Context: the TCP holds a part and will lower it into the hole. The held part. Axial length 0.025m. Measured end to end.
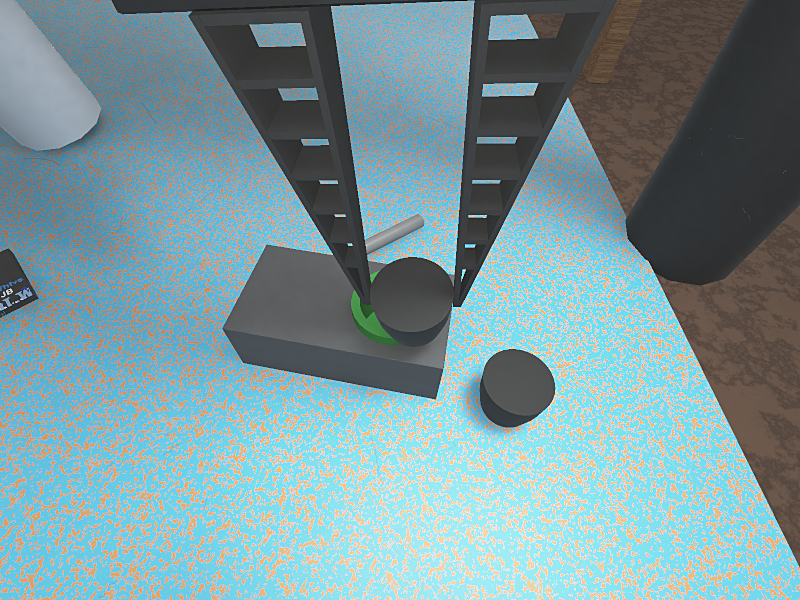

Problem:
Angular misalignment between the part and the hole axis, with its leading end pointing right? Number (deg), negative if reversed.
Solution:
+5
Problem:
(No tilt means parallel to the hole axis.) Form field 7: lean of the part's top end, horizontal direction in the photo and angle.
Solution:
Left, 5°
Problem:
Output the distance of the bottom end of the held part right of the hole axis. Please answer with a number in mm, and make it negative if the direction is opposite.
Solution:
+9.4
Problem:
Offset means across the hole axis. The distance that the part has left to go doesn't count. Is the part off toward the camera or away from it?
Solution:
toward
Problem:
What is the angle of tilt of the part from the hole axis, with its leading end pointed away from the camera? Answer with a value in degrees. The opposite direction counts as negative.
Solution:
+10
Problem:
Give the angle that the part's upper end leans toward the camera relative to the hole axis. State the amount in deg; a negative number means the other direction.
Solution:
+10
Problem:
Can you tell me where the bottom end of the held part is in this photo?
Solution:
(414, 319)
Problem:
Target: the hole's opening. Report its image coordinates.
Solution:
(393, 301)
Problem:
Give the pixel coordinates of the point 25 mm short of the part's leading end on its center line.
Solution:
(411, 293)
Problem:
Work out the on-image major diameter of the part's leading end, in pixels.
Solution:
57 px
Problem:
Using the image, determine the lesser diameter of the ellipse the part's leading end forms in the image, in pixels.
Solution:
52 px
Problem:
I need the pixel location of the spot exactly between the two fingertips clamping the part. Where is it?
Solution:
(412, 300)
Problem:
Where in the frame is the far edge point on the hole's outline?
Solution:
(395, 275)
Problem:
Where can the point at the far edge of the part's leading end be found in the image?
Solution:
(414, 294)
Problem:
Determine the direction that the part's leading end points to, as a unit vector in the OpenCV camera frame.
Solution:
[0.07, 0.44, 0.90]
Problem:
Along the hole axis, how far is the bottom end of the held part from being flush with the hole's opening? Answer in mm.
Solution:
3.8 mm
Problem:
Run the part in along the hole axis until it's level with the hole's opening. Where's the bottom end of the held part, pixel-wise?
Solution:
(413, 324)
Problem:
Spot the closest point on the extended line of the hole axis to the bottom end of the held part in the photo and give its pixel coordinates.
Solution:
(393, 296)
